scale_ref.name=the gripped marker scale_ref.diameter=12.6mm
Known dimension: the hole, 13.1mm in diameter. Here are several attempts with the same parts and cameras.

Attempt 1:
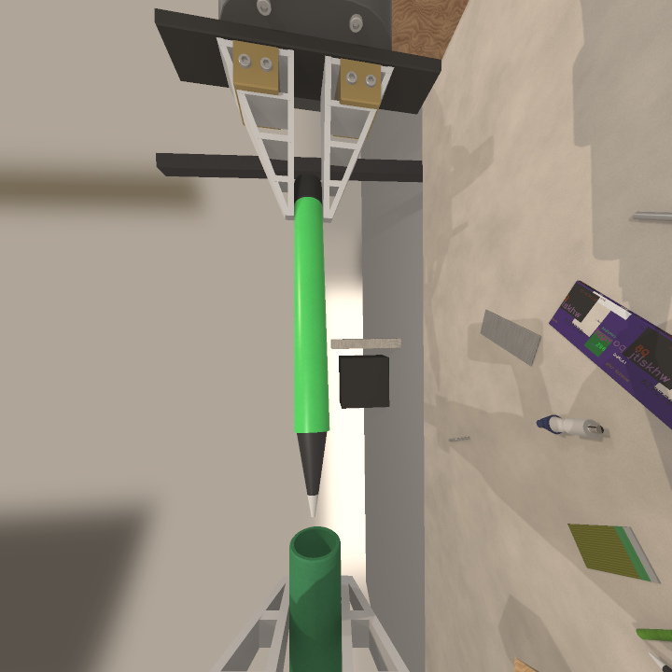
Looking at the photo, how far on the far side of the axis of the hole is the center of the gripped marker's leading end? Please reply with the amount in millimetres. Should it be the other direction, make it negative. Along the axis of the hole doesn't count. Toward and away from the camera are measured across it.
3.9
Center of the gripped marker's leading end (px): [313, 516]
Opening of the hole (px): [315, 541]
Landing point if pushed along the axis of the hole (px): [313, 533]

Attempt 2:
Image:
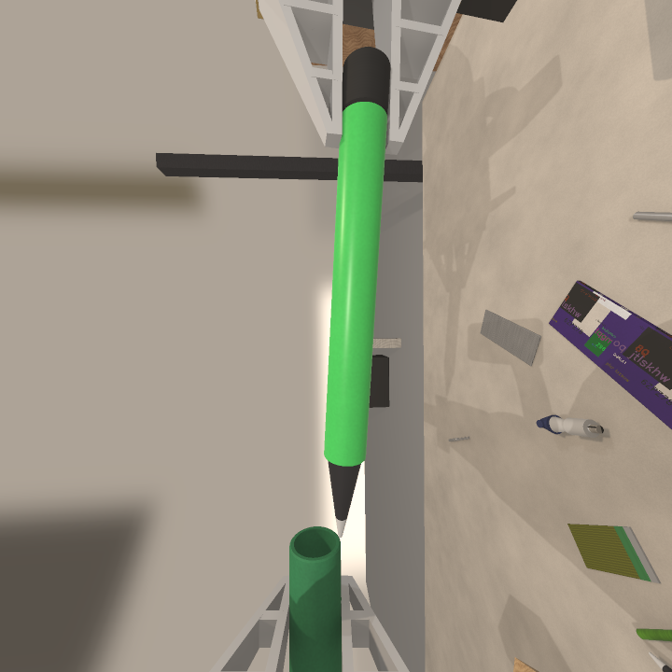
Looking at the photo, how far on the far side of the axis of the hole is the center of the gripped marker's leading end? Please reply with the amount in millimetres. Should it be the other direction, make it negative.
-1.0
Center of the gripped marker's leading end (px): [340, 535]
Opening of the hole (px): [315, 541]
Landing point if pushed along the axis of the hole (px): [340, 543]
